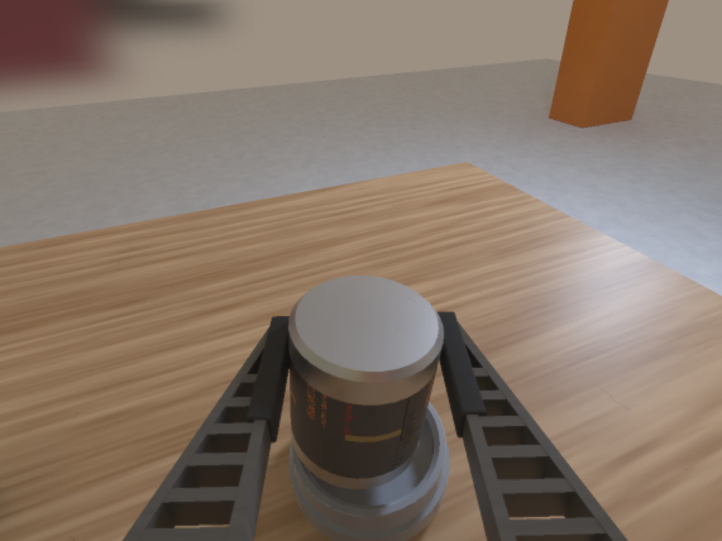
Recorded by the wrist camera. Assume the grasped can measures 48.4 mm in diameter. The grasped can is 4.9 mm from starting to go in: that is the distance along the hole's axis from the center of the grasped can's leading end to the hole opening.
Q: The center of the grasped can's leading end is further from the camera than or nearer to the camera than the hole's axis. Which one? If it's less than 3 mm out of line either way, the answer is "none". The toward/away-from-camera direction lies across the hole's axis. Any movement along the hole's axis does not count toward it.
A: none

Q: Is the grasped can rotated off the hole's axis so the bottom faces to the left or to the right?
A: left

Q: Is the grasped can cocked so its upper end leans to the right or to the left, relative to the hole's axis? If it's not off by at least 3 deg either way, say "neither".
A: right

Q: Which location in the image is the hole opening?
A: (368, 434)

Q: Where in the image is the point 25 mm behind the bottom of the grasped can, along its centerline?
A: (360, 382)

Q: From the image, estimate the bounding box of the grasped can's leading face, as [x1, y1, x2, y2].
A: [296, 381, 413, 486]

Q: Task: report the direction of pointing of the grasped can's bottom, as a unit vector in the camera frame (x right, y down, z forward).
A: [-0.07, 0.85, 0.52]

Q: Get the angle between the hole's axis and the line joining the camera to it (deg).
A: 34.3 deg

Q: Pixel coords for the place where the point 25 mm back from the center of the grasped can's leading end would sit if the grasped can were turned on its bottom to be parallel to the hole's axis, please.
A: (353, 382)

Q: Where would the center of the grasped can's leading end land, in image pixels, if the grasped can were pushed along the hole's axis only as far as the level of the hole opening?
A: (355, 435)
